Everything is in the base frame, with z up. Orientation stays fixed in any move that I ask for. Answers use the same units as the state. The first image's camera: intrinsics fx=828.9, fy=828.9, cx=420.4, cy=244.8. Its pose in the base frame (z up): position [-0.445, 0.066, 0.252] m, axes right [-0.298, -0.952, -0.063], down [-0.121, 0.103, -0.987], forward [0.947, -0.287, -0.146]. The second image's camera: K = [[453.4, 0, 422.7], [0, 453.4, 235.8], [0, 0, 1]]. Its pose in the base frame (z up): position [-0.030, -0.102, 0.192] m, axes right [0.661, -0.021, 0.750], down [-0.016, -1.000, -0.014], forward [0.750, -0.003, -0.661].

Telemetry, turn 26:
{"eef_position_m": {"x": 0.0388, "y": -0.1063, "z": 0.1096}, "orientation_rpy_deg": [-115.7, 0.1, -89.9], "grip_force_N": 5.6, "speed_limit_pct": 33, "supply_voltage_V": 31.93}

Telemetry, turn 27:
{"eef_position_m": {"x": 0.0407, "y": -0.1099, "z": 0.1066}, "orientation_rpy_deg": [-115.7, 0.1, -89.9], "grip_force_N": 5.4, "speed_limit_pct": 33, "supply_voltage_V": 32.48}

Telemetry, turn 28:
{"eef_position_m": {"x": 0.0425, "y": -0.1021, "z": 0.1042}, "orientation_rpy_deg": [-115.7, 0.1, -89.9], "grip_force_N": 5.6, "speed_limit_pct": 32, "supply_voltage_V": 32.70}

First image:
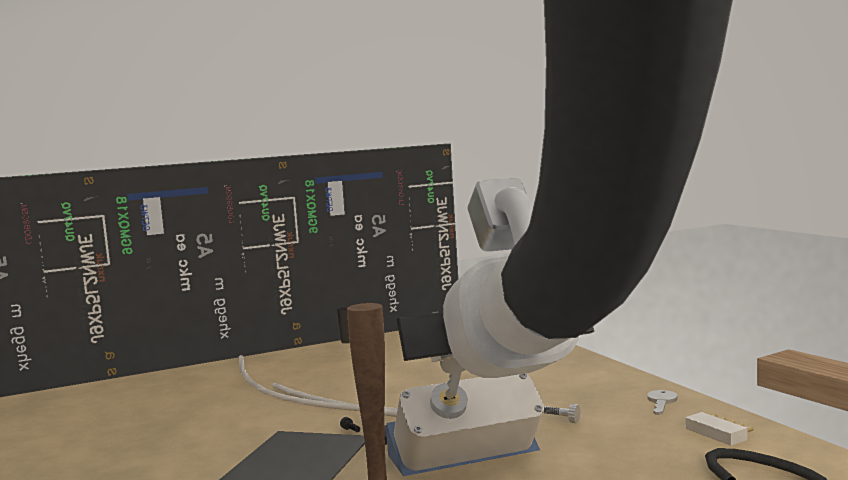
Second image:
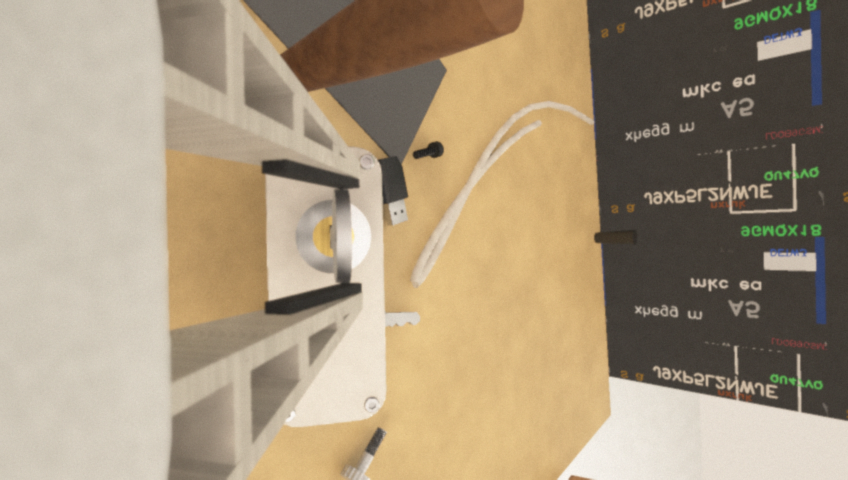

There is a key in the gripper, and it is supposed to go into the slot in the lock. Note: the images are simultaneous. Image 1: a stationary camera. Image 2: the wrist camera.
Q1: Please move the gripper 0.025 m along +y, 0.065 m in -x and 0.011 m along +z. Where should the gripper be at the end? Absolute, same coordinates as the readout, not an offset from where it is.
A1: {"x": -0.0225, "y": -0.0771, "z": 0.1152}
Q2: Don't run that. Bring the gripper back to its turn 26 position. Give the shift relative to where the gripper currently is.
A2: {"x": -0.0037, "y": -0.0042, "z": 0.0054}
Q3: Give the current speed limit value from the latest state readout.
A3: 32%
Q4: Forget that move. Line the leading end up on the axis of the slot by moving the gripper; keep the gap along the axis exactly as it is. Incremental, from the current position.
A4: {"x": 0.0000, "y": 0.0000, "z": 0.0000}
